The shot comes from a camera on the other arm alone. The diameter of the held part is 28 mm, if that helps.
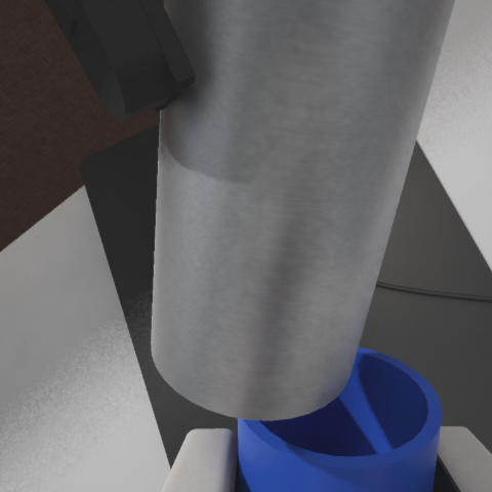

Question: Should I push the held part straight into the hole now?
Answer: Not yet. Swing the held part's rear end 9 degrees left and 8 degrees to the far side, pivoting on its tip. Move the held part 12.7 mm right and 7.5 mm to the far side. Then guide it straight in.
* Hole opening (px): [336, 393]
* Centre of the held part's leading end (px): [253, 343]
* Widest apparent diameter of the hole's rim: 179 px
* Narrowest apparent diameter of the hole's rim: 106 px
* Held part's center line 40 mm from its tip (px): [301, 35]
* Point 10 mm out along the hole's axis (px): [339, 338]
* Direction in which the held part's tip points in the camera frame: [-0.14, 0.89, 0.43]
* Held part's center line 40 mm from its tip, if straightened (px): [249, 34]
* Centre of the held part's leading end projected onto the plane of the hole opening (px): [254, 419]
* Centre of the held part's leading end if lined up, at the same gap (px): [340, 322]
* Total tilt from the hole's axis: 12 degrees
